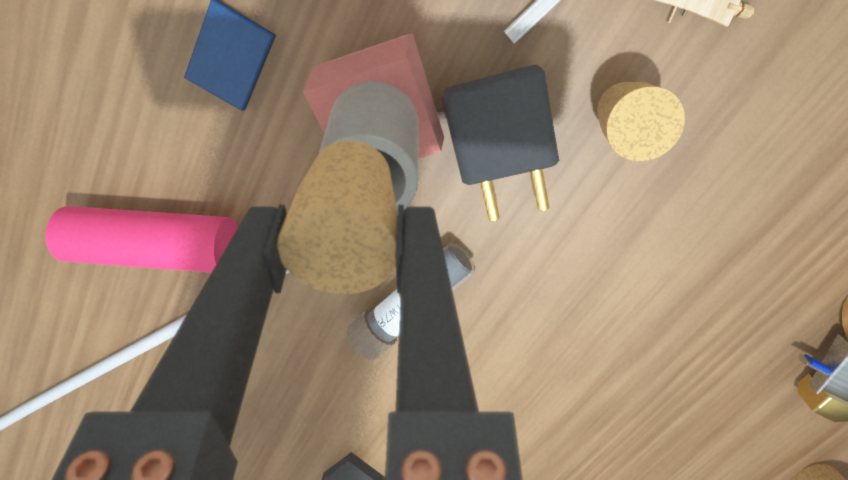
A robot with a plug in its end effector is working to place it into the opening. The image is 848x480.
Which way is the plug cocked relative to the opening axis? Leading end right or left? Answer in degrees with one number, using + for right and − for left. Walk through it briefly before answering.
Leading end at (351, 173)
20 mm back along its center line: (342, 227)
If it were straight, that would be at (341, 227)
The difference has a component of 0.7 px right
At about 4.86 px/mm, that's 0.7 / 4.86 = 0.1 mm
Its back end leans asin(0.1 / 20) = 0° that way
Answer: 0
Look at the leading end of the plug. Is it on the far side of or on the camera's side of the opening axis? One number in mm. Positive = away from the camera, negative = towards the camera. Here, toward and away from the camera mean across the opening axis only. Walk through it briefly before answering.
Leading end at (351, 173), opening at (366, 181)
Gap along the axis ≈ 18.8 mm
Pushed straight in, it lands at (359, 133)
Its miss has a component of 45.5 px towards the camera
Scale that way ≈ 3.09 px/mm
Offset = 45.5 / 3.09 = 14.7 mm
Answer: -14.7
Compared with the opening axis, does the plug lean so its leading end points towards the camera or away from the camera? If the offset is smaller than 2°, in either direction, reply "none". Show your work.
If it were straight, the plug would be seen about 35° from end-on
It's seen about 34° from end-on
Its back end leans 35 - 34 = 1° towards the camera, so its leading end points away from the camera
Answer: none
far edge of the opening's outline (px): (361, 211)
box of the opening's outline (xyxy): [326, 147, 405, 212]
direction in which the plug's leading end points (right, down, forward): [-0.01, -0.65, 0.76]
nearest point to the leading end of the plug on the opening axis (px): (360, 223)
